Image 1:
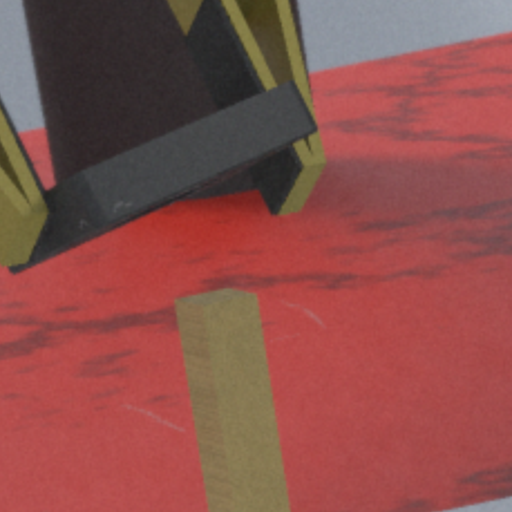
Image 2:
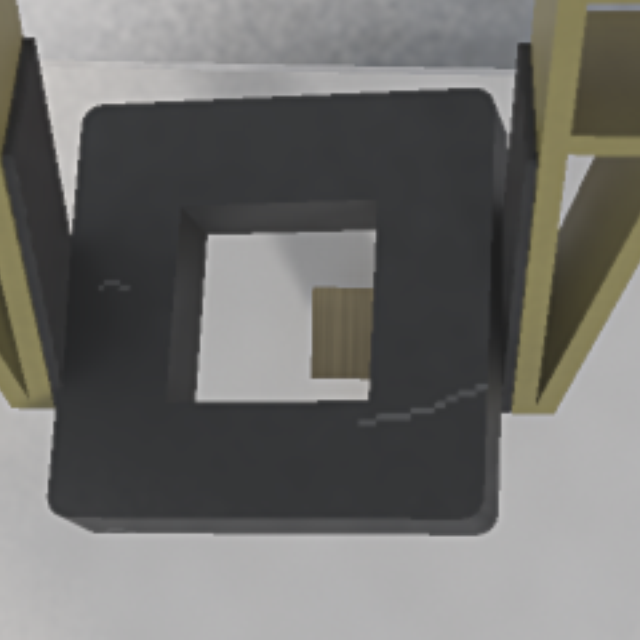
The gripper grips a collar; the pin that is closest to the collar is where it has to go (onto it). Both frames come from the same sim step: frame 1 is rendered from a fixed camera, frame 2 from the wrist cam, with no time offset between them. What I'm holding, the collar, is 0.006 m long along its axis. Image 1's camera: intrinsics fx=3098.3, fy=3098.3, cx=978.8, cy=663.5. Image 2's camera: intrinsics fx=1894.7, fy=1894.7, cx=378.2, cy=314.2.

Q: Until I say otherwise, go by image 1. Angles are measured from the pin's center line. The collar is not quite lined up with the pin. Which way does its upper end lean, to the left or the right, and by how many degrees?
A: To the left, 18°

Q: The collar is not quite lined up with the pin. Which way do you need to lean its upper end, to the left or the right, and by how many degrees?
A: To the right, 18°

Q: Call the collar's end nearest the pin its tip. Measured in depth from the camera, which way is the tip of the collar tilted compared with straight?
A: Toward the camera

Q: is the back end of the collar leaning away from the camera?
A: yes

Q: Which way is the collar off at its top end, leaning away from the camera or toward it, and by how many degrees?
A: Away from the camera, 10°

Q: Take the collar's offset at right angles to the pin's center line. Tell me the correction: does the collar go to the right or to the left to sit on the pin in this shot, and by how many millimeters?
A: To the right, 3.9 millimeters

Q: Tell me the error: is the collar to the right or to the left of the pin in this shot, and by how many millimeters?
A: To the left, 3.9 millimeters

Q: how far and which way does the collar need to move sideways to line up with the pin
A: 3.9 mm right

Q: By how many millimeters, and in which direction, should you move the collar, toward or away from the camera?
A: 1.2 mm away from the camera

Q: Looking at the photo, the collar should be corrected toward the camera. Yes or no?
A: No

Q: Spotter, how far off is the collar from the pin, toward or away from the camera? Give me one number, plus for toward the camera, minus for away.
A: +1.2 mm
